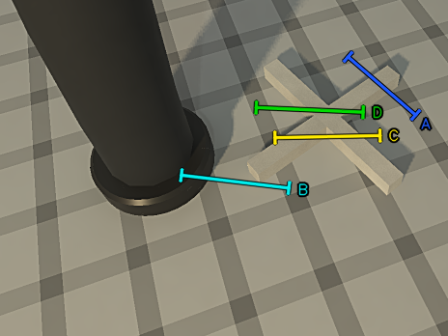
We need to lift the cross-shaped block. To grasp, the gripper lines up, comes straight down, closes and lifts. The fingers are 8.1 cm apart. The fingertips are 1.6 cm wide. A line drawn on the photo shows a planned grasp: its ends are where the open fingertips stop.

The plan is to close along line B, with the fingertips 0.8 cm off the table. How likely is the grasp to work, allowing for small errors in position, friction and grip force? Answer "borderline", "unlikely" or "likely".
unlikely
